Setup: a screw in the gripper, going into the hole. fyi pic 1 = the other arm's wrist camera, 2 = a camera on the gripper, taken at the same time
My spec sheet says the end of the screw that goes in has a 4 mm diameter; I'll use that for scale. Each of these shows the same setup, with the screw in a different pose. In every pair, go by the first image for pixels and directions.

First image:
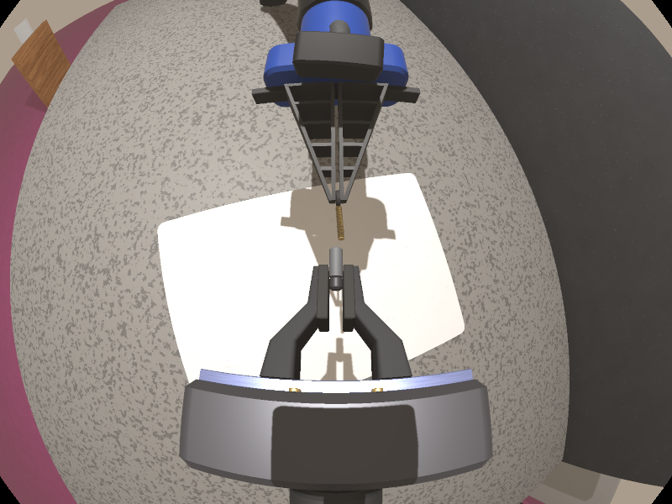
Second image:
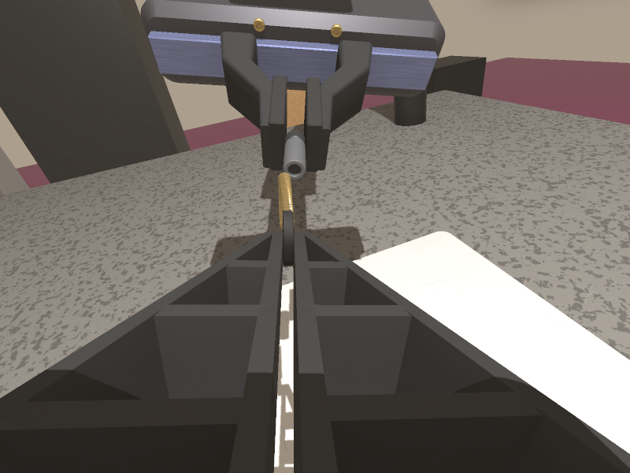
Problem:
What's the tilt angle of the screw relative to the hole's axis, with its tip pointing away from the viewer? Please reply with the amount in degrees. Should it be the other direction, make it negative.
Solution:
-2

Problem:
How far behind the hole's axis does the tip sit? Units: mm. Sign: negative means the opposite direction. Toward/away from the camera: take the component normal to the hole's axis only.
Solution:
-0.8

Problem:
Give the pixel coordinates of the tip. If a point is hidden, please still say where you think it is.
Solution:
(341,239)

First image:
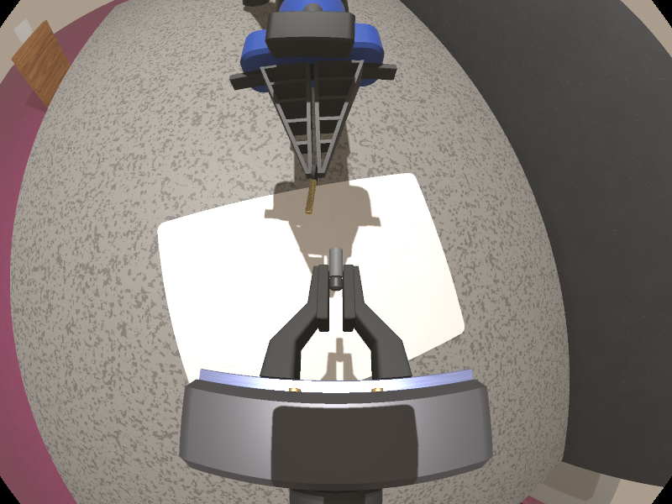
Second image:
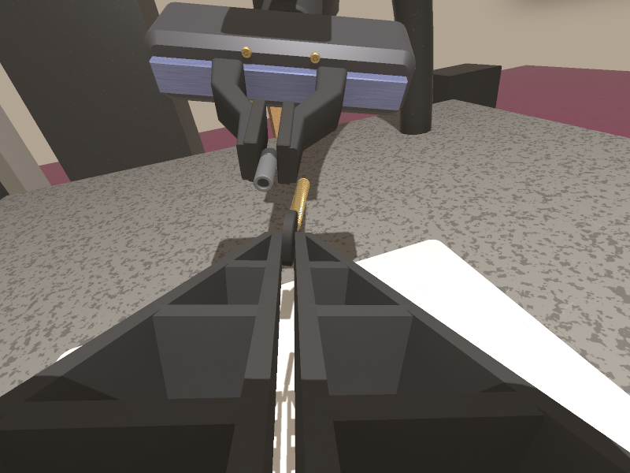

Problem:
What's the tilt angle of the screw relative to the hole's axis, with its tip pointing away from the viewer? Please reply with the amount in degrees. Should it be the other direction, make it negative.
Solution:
2

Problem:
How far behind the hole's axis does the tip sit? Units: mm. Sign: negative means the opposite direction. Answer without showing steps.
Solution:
-11.3

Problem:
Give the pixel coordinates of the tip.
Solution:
(308,212)

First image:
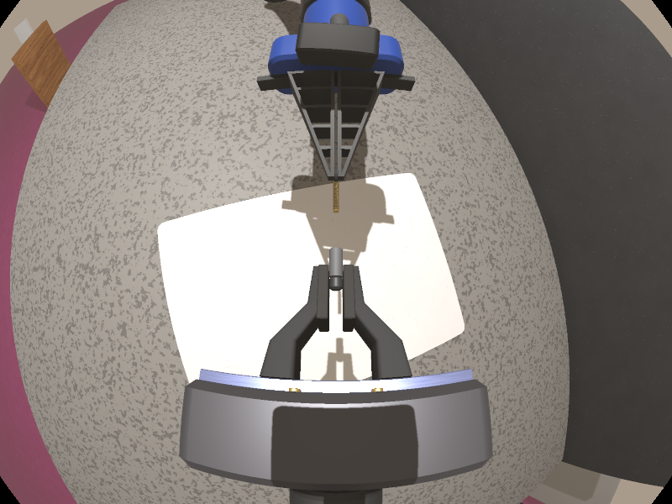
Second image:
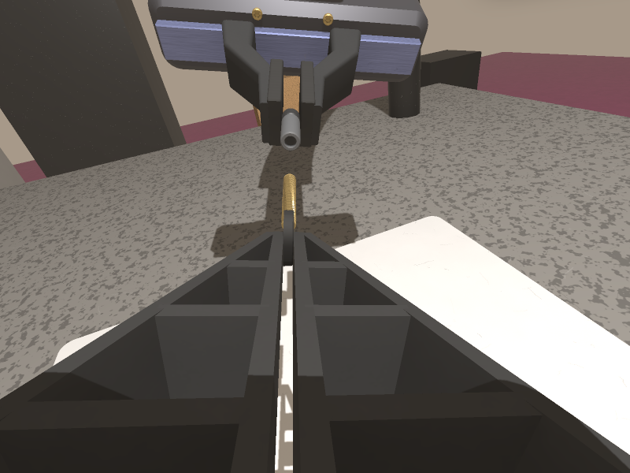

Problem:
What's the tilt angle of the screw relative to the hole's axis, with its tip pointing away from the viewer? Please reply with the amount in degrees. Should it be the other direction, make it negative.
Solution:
0

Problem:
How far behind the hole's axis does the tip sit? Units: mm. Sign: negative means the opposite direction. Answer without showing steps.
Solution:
0.0

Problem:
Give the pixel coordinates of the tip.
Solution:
(335,211)

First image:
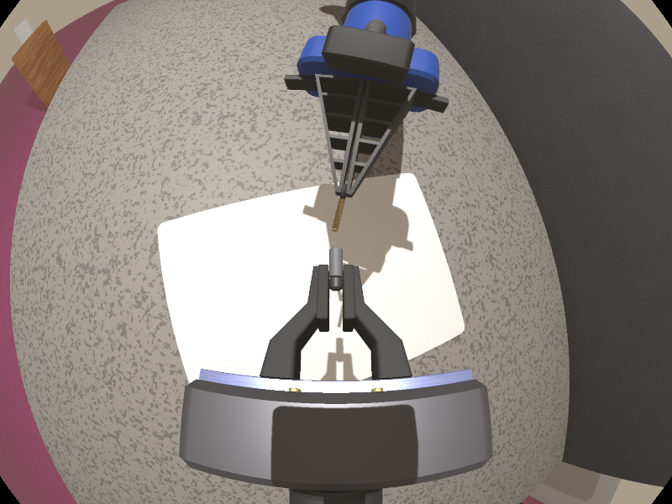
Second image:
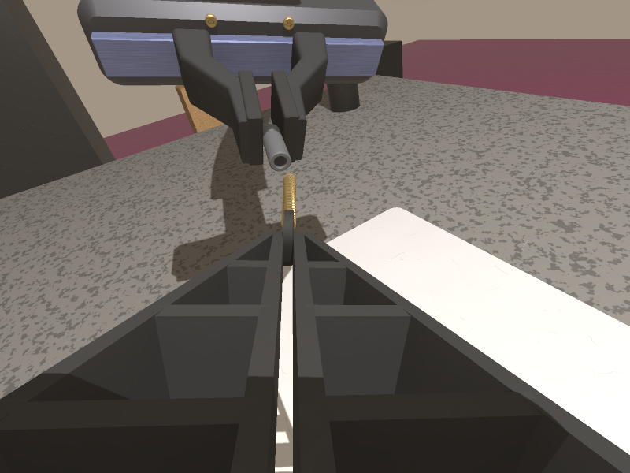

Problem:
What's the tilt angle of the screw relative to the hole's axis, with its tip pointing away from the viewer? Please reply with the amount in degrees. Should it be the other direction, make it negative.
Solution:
0

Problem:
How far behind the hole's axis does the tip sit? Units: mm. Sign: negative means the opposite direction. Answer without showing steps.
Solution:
-0.7

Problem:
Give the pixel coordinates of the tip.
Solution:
(334,230)

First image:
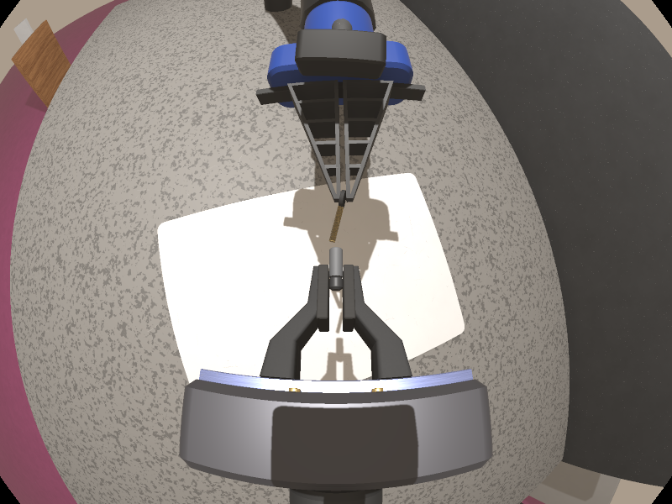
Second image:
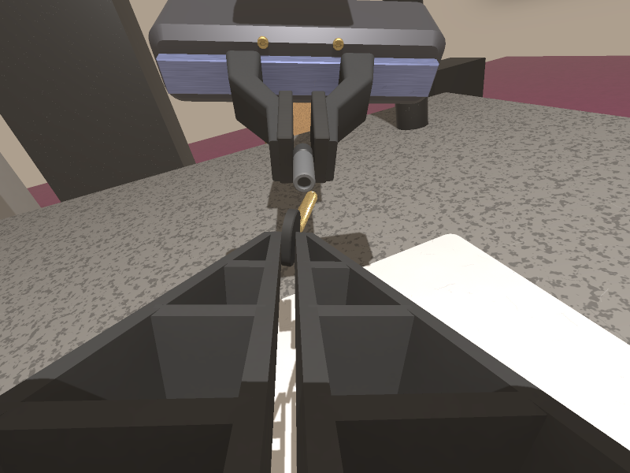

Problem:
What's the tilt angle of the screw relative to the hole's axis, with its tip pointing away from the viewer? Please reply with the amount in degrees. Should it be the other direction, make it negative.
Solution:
11

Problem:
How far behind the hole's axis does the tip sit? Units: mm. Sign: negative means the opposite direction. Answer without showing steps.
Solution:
1.6

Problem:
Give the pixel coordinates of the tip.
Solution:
(332,241)

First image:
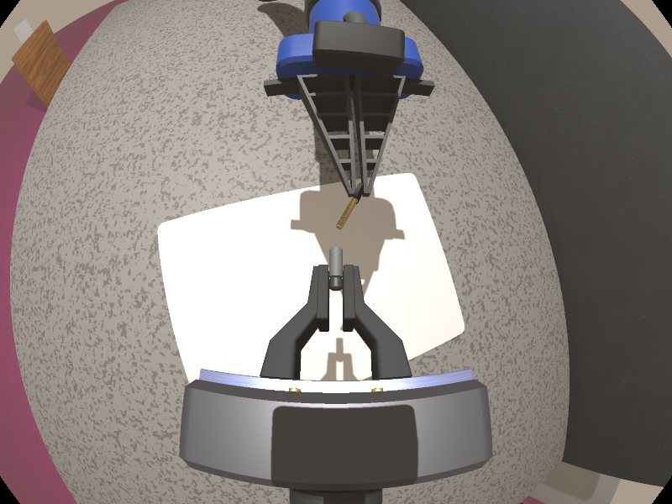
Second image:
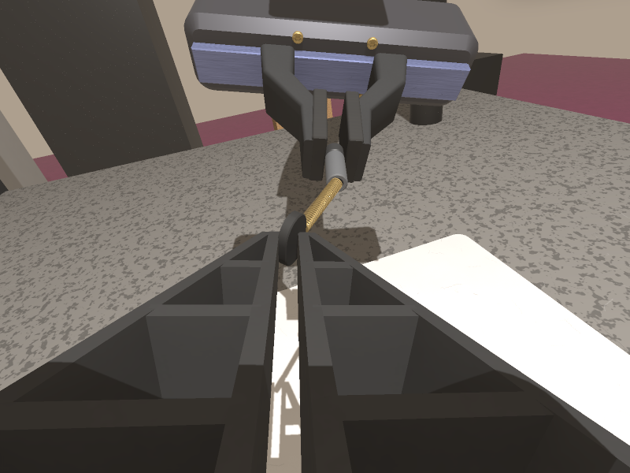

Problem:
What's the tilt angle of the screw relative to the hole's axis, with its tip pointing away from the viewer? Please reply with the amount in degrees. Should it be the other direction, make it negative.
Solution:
-3

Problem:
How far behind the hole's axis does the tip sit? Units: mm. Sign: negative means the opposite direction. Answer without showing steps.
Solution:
-7.0

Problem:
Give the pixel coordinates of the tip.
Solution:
(338,227)
